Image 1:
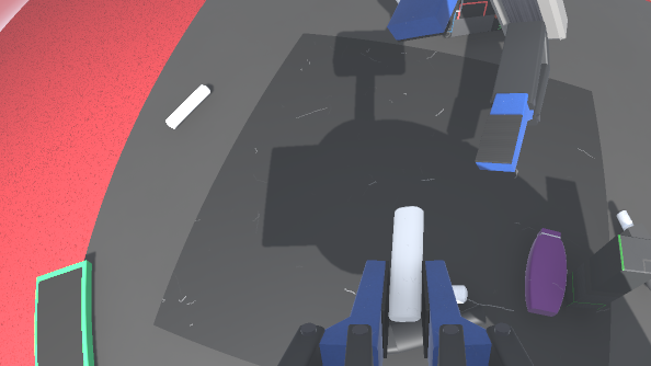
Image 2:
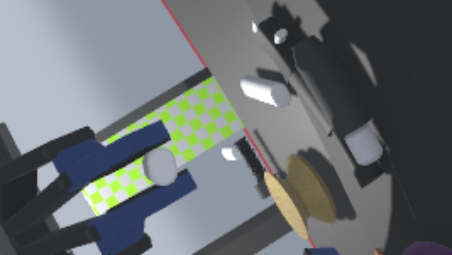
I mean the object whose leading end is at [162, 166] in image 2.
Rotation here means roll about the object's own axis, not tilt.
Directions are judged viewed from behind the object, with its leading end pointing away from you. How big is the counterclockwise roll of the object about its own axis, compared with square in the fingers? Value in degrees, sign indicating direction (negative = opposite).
17

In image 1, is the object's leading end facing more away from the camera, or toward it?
Away

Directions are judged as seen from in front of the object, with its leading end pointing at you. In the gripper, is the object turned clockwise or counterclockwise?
Clockwise

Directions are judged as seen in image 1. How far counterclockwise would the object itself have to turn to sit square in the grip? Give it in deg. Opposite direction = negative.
-17
